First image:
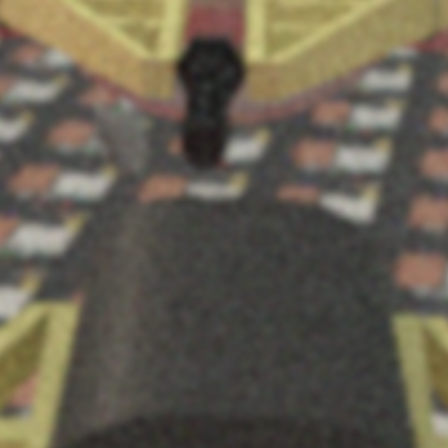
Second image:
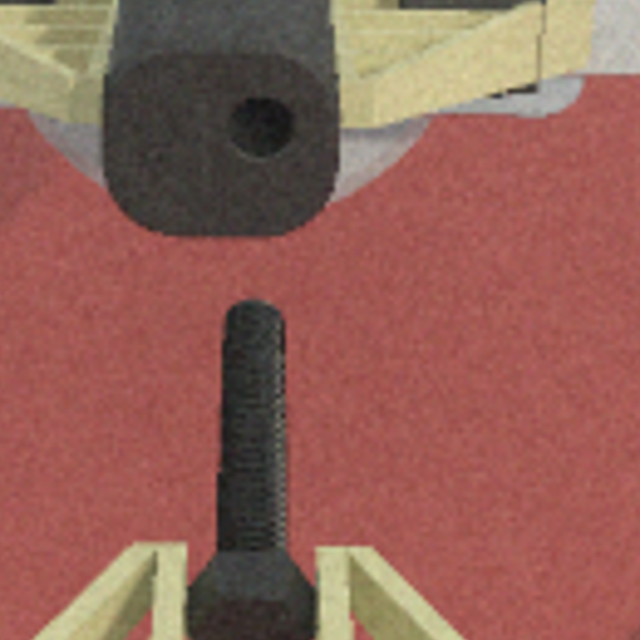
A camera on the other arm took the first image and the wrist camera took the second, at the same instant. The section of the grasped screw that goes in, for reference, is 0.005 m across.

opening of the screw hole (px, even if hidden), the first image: (185, 294)
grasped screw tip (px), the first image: (204, 146)
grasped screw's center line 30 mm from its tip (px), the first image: (211, 72)
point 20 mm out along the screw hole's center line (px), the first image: (193, 196)
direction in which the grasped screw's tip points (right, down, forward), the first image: [-0.01, 0.33, -0.94]
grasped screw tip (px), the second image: (254, 321)
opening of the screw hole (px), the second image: (261, 129)
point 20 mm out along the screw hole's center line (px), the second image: (261, 236)
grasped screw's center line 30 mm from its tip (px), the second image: (251, 596)
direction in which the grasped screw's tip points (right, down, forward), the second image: [0.02, -0.65, 0.76]
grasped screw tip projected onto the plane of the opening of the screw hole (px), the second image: (255, 130)
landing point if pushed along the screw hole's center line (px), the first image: (192, 295)
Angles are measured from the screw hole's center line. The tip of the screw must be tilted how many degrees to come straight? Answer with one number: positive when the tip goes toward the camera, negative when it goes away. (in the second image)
-3.7°
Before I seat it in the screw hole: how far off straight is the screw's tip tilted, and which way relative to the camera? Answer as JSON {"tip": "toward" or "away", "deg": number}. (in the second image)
{"tip": "toward", "deg": 3.7}
